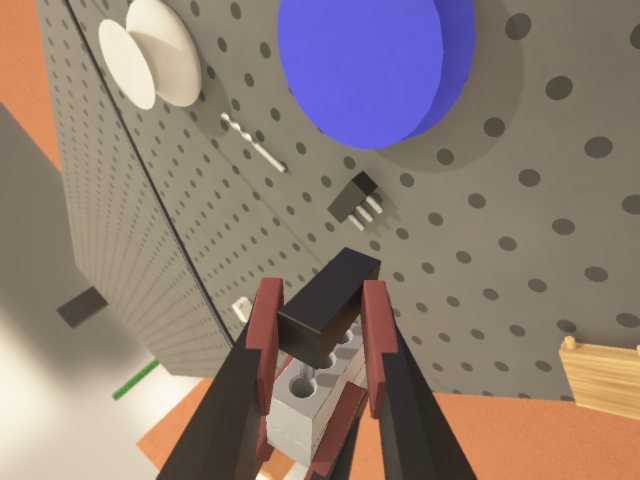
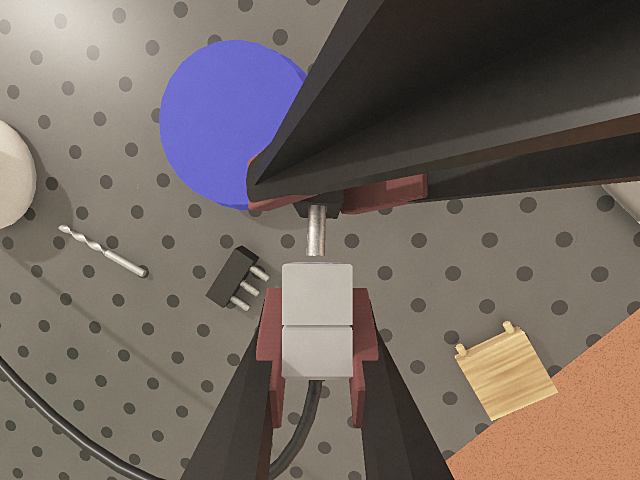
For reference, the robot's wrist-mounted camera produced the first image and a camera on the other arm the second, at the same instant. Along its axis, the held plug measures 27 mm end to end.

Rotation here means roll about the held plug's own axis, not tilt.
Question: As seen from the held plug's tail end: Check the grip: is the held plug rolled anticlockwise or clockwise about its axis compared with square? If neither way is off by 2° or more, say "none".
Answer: clockwise
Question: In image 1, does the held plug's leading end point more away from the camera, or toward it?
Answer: away
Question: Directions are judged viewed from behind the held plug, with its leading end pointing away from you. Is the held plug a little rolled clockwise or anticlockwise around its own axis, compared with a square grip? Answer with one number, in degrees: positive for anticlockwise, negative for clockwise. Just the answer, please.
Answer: -30.0
